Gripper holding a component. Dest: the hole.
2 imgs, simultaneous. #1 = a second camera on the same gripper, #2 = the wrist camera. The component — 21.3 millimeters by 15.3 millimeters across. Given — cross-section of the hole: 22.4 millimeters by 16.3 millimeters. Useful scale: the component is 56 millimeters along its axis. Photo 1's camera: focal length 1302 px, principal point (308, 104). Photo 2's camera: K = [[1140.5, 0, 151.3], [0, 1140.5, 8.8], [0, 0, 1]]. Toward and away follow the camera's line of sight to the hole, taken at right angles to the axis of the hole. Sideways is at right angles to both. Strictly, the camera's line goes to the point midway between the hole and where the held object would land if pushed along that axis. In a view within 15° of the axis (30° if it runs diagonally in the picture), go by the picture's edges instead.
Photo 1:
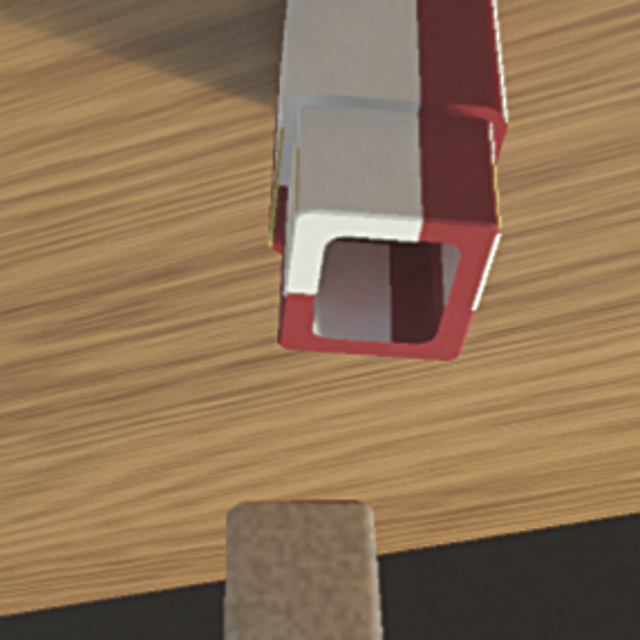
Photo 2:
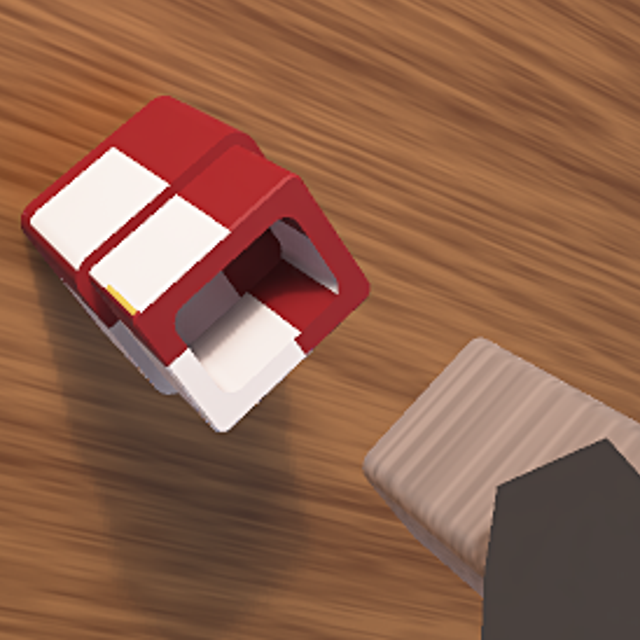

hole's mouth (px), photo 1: (382, 292)
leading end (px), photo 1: (297, 539)
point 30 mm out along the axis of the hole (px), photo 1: (385, 524)
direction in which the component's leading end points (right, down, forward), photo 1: [-0.03, -0.74, 0.67]
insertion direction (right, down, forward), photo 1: [0.03, -0.74, 0.67]
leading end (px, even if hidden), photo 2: (448, 436)
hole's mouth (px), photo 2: (258, 304)
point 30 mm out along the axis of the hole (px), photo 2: (387, 403)
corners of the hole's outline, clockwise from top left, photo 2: (166, 319), (289, 208), (344, 291), (228, 400)
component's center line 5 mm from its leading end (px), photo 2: (475, 455)
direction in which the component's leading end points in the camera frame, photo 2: [-0.37, -0.09, 0.92]
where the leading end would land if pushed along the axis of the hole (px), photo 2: (309, 332)
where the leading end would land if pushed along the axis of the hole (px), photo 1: (305, 303)
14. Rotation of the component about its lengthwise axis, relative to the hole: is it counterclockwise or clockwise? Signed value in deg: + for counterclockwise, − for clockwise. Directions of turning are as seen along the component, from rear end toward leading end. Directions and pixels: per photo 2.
3
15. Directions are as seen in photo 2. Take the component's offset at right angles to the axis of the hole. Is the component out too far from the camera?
Yes
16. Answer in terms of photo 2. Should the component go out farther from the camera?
No
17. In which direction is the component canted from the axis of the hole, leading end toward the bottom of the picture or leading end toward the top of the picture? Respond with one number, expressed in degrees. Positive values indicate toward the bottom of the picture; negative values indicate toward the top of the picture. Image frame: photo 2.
1
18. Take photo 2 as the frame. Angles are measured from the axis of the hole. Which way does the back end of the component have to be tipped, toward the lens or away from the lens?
Away from the lens
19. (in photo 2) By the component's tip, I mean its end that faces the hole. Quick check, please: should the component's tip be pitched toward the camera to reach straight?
Yes
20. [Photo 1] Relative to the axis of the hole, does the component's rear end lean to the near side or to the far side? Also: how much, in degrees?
far side, 1°
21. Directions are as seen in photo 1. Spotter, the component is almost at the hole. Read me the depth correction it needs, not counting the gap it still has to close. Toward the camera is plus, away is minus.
+2.7 mm
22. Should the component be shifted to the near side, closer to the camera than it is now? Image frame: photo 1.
Yes
